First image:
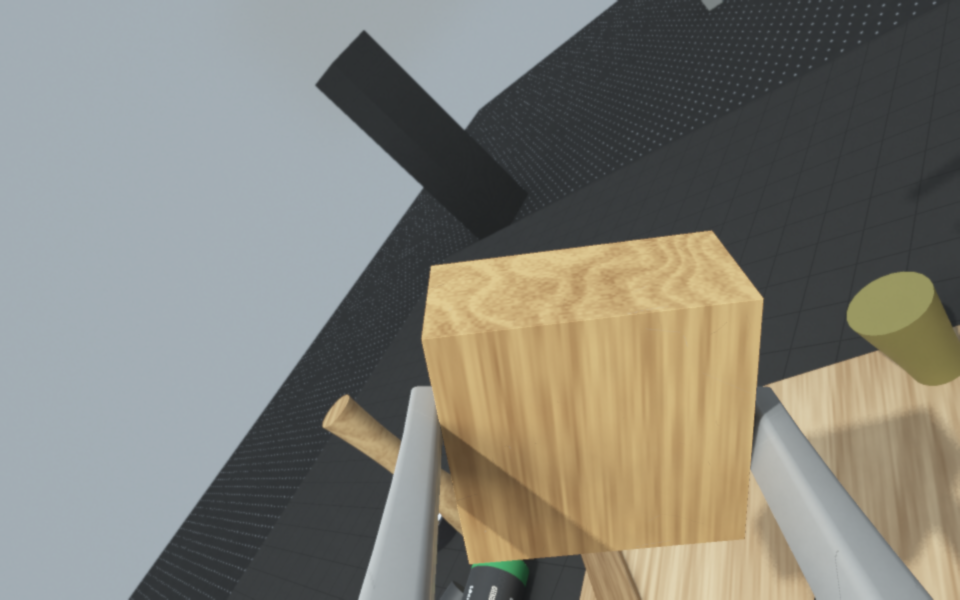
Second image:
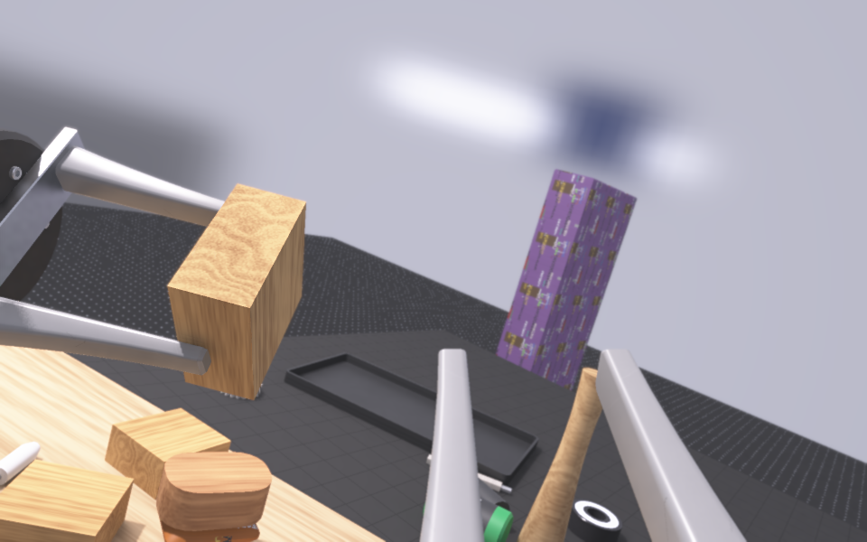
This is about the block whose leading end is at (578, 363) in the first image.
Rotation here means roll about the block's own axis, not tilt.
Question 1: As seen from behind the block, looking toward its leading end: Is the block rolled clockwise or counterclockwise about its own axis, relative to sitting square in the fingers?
counterclockwise
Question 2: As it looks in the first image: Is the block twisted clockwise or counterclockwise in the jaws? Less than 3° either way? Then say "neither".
counterclockwise
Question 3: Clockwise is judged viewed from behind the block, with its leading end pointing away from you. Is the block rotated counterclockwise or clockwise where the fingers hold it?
counterclockwise
